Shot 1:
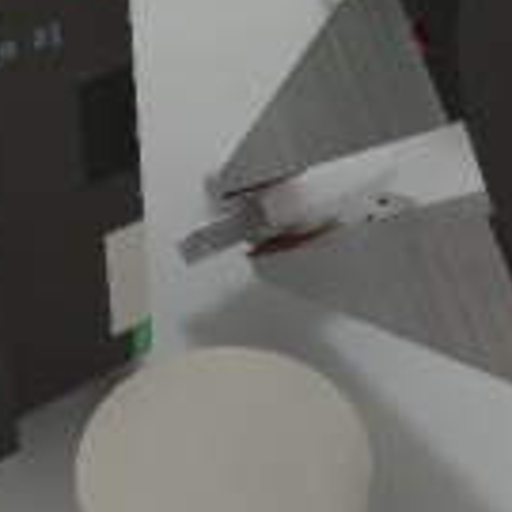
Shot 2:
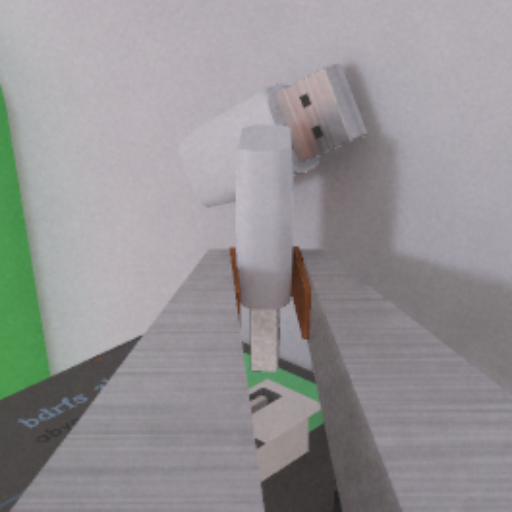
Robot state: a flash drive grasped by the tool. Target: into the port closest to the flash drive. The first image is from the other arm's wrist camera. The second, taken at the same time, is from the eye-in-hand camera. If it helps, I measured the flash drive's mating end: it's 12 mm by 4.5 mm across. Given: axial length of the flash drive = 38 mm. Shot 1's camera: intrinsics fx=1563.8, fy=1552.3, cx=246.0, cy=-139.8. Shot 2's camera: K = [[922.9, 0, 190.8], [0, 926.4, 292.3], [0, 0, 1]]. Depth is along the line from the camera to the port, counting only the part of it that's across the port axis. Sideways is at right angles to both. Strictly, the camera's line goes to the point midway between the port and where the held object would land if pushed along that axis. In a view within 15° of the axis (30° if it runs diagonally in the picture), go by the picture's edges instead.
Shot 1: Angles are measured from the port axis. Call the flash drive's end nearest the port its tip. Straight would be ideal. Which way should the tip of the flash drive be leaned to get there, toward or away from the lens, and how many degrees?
Toward the lens, 2°

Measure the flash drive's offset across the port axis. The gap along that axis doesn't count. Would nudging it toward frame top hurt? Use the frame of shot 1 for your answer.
No

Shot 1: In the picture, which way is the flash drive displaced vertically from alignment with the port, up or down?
Down

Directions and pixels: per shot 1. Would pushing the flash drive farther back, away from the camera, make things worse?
No

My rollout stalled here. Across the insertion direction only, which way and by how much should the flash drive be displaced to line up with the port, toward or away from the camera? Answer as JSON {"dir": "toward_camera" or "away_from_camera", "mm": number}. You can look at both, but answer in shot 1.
{"dir": "away_from_camera", "mm": 2.7}
